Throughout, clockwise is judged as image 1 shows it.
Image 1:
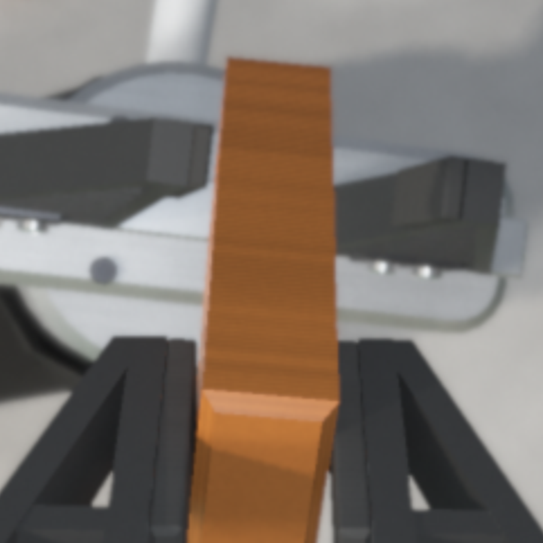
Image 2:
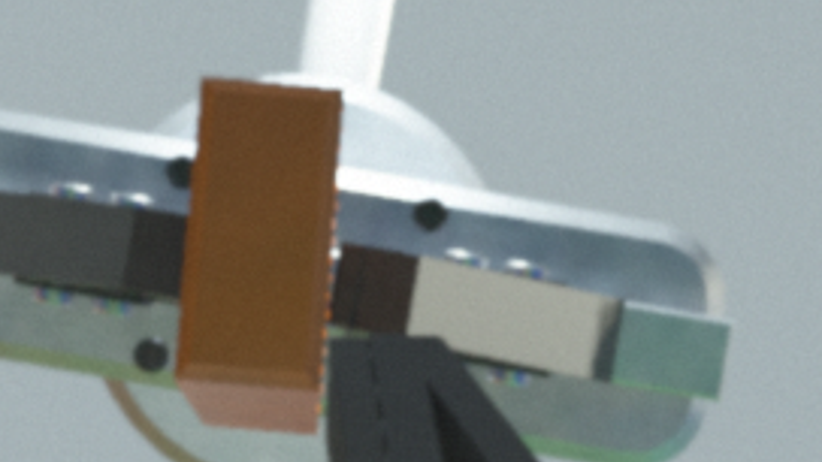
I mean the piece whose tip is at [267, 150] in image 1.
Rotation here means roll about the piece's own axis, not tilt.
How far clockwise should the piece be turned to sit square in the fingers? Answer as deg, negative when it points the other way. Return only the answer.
-5
